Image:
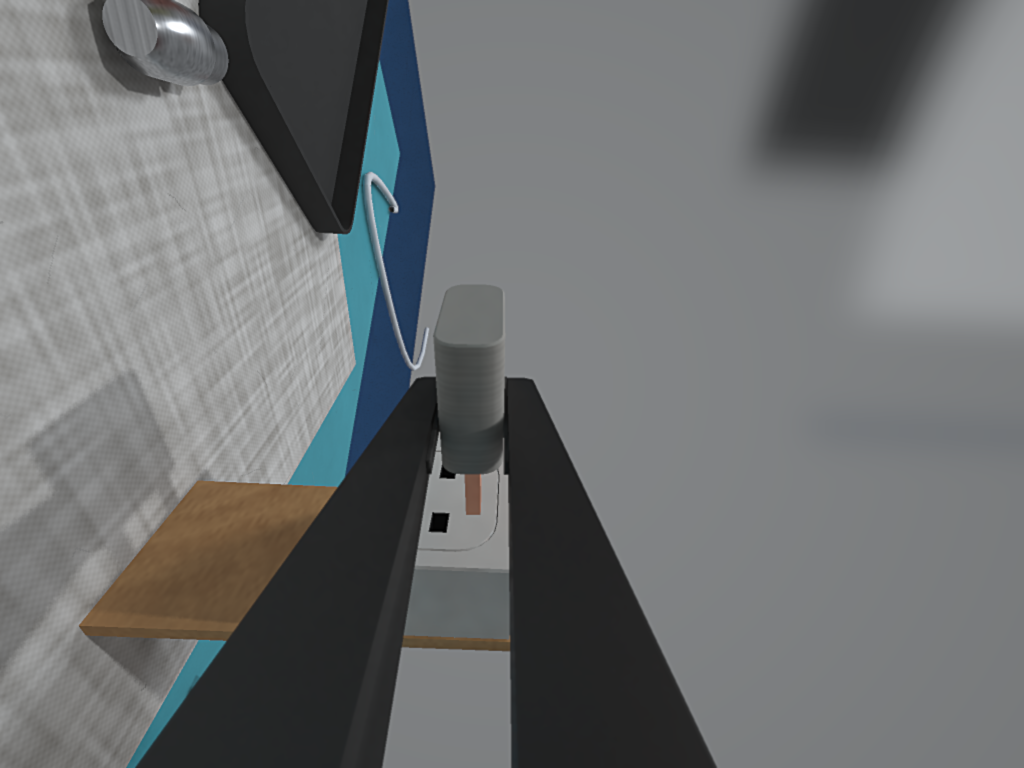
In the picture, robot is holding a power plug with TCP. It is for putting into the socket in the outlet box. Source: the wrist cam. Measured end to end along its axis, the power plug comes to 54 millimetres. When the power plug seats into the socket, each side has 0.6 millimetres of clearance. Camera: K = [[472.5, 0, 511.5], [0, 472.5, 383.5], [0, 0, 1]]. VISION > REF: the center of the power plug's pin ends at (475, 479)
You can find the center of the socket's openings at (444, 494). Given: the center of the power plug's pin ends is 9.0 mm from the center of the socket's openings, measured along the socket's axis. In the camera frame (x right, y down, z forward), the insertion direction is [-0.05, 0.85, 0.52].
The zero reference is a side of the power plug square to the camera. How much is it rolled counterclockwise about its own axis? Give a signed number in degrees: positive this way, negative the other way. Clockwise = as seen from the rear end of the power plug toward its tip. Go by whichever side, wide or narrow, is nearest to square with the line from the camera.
-3

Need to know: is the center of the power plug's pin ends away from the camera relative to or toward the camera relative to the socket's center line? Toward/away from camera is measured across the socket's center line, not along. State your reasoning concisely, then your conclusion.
Tip at (475, 479), socket at (444, 494)
Gap along the axis ≈ 9.0 mm
Pushed straight in, it lands at (475, 501)
Its miss has a component of 7.6 px toward the camera
Scale that way ≈ 2.36 px/mm
Offset = 7.6 / 2.36 = 3.2 mm
Answer: Toward

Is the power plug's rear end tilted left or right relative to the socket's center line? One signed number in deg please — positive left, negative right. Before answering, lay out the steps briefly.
Tip at (475, 479)
50 mm back along its center line: (472, 326)
If it were straight, that would be at (478, 326)
The difference has a component of 5.9 px left
At about 4.14 px/mm, that's 5.9 / 4.14 = 1.4 mm
Its rear end leans asin(1.4 / 50) = 2° that way, so its tip points right
Answer: 2

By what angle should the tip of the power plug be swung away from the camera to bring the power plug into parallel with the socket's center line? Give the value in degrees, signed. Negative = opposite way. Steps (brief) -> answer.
If it were straight, the power plug would be seen about 47° from end-on
It's seen about 47° from end-on
Its rear end leans 47 - 47 = 0°
Answer: 0
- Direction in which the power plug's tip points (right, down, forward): [-0.03, 0.85, 0.52]
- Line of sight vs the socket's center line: 45 degrees
